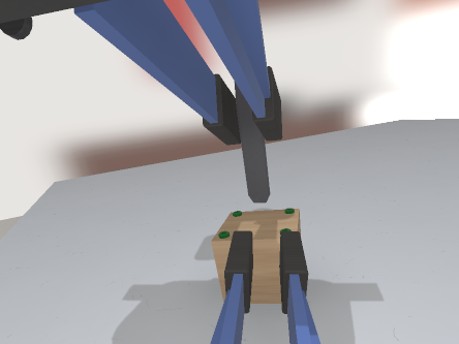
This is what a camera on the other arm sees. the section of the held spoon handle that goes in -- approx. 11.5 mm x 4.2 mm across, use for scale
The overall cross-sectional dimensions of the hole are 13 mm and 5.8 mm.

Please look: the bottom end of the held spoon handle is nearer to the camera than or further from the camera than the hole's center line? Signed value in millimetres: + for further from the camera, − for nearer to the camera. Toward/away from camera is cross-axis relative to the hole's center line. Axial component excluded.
-7.4
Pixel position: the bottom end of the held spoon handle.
(260, 202)
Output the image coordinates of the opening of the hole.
(265, 222)
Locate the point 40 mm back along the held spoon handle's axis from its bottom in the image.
(249, 116)
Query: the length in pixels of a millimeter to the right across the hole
1.8
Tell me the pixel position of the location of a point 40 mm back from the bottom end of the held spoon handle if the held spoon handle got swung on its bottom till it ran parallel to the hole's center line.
(249, 116)
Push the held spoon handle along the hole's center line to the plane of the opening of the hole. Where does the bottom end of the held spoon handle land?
(263, 227)
